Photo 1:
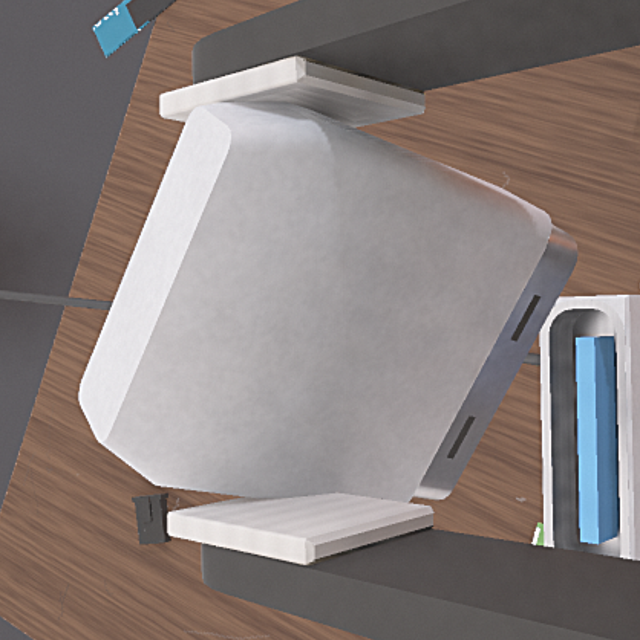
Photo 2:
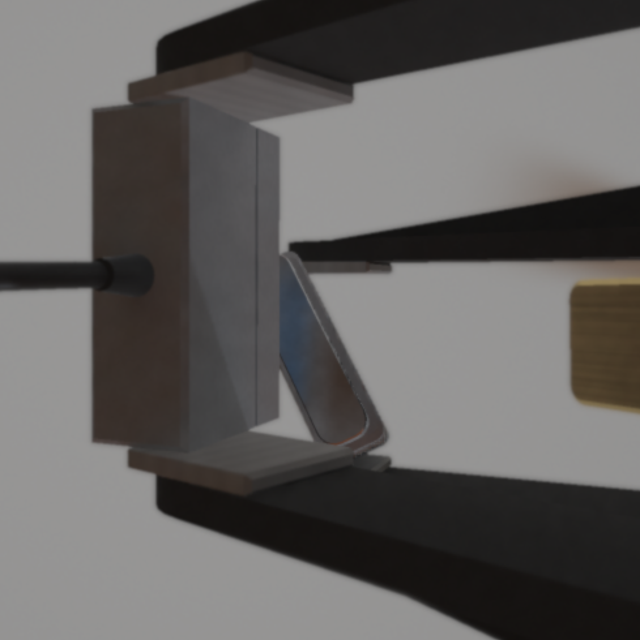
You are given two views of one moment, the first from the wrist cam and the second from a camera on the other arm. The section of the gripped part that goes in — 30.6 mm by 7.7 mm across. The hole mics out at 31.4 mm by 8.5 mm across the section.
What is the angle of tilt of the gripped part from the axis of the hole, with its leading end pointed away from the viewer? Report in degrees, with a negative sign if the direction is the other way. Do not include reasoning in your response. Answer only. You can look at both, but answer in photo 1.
-10
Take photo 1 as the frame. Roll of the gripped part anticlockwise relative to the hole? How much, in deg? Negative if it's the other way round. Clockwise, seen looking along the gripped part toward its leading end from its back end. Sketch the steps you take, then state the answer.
Across its leading end, its midline runs from (423, 489) to (562, 230)
Matched to the hole, that would run from (471, 517) to (507, 220)
So it's rolled about 29° clockwise
=> -29
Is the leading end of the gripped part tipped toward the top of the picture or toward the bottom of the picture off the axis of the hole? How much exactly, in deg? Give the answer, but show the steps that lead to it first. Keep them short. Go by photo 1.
Leading end at (489, 365)
30 mm back along its center line: (242, 300)
If it were straight, that would be at (286, 382)
The difference has a component of 93.3 px toward the top of the picture
At about 12.16 px/mm, that's 93.3 / 12.16 = 7.7 mm
Its back end leans asin(7.7 / 30) = 15° that way, so its leading end points toward the bottom of the picture
=> Down, 15 degrees
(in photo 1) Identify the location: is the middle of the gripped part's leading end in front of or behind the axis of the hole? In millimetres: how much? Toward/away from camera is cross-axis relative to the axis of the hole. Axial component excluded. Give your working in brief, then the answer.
Photo 1: leading end at (489, 365), hole at (584, 440)
Photo 2: leading end at (303, 345), hole at (238, 277)
Let g be the gap along the axis, d the offset away from photo 1's camera, and s the offset downward in photo 1
s ≈ -9.6 mm
In photo 1 it looks 6.9 mm out along the axis: 0.45 g + 0.89 d + 0.08 s = 6.9
In photo 2 it looks 9.8 mm out along the axis: 0.42 g - 0.89 d + 0.14 s = 9.8
Solving: g = 21.6 mm, d = -2.3 mm
=> In front, 2.3 mm
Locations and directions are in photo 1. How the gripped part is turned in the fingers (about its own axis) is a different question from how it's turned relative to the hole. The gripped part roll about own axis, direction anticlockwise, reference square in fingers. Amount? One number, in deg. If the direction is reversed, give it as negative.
-28
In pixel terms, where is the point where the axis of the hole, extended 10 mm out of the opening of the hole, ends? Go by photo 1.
(542, 449)
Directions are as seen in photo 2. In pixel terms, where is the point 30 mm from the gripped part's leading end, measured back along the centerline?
(324, 370)
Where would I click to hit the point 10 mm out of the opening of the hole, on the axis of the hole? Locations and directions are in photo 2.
(269, 278)
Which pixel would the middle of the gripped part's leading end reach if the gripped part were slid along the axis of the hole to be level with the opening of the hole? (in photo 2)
(242, 356)
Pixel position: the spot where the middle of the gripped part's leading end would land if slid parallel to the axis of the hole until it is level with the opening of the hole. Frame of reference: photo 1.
(586, 357)
